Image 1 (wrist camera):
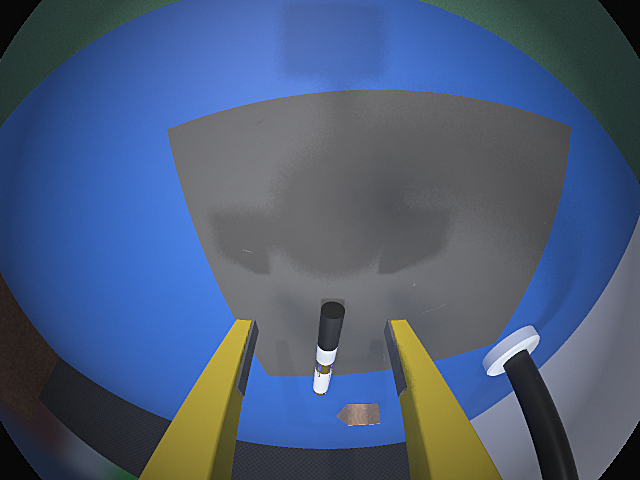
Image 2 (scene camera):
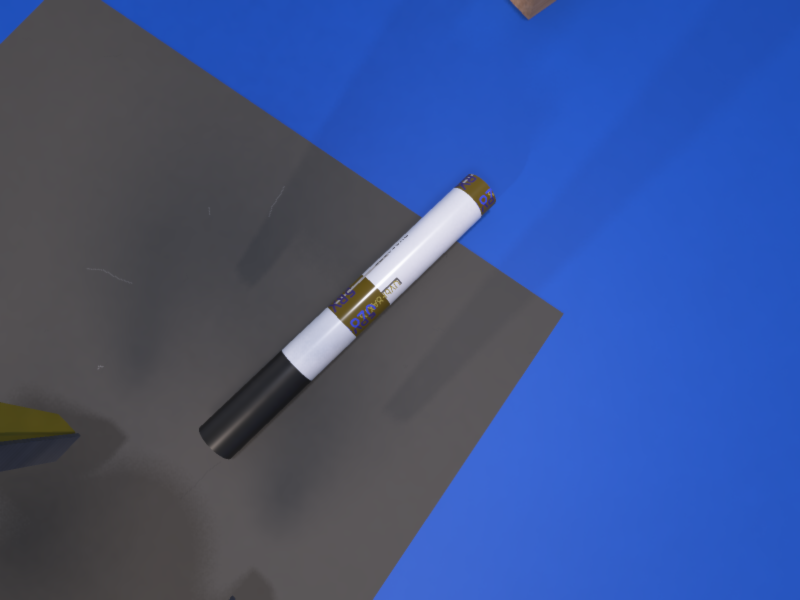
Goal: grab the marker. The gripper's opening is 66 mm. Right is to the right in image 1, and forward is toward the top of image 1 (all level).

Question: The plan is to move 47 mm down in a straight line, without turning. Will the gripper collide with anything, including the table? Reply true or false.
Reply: true
